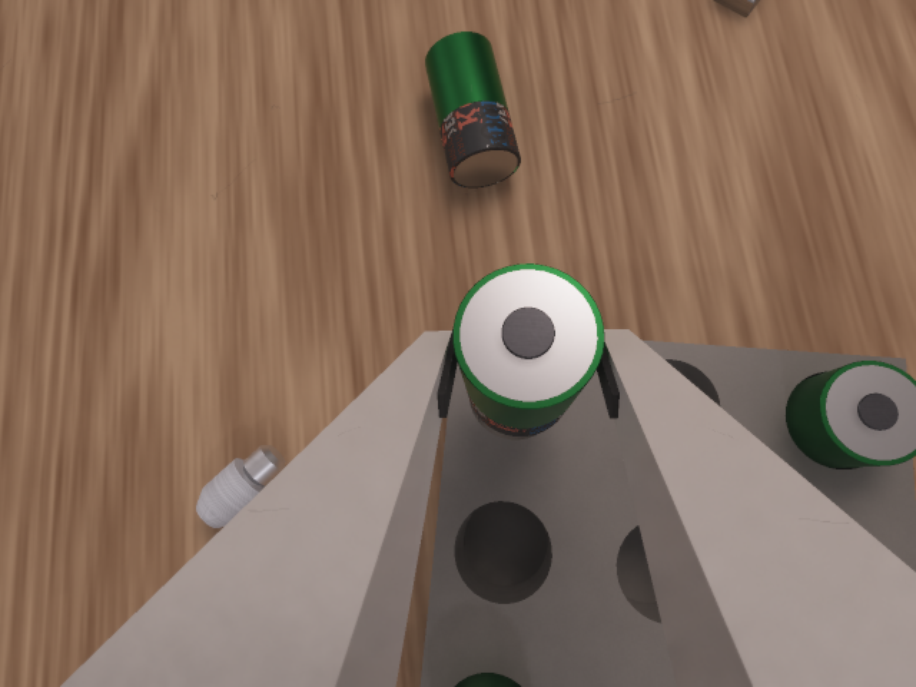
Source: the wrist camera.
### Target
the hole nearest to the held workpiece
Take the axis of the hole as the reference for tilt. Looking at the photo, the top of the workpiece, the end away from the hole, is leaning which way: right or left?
right
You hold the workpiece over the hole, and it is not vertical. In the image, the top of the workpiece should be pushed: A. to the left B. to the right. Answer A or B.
A
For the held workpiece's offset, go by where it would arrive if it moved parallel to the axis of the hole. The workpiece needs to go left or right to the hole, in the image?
Left
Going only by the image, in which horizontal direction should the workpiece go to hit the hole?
Leftward
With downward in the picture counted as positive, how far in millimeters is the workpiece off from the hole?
+2.1 mm
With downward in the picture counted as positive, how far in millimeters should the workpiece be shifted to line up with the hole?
-2.1 mm
